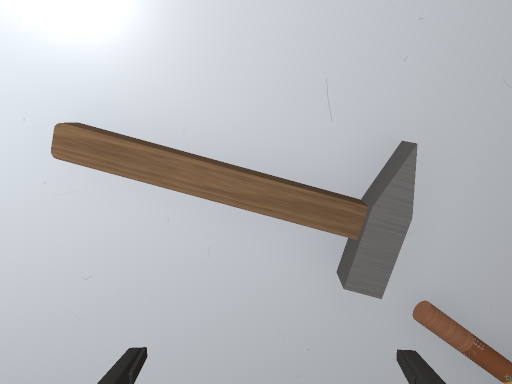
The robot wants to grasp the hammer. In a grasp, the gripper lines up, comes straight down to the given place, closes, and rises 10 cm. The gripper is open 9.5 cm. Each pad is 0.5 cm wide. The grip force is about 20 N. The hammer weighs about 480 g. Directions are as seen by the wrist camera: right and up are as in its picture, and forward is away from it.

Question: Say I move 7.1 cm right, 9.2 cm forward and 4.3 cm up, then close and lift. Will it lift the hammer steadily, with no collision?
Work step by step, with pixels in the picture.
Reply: Open fingertips: (301, 221) and (452, 221)
Their height above the table: 2.2 cm
Way in: clear.
The fingers overlap it by 0.4 cm from their tips.
Width at the pads: 2.7 cm
Once gripped, the pads press on it about 15° from head-on.
Weight: about 480 g
Center of mass: (357, 224), 1.6 cm horizontally from the middle of where it's gripped
The pads can hold that.
Answer: Yes

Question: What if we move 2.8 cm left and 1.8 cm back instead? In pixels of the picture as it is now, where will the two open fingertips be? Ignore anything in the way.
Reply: (49, 374) and (332, 378)

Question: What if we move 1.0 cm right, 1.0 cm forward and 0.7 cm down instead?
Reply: (177, 359) and (410, 361)

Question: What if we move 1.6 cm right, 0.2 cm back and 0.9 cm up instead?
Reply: (187, 330) and (441, 332)

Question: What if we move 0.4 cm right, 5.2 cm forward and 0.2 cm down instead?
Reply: (184, 313) and (365, 314)

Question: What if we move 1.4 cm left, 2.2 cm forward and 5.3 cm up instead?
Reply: (131, 210) and (344, 209)
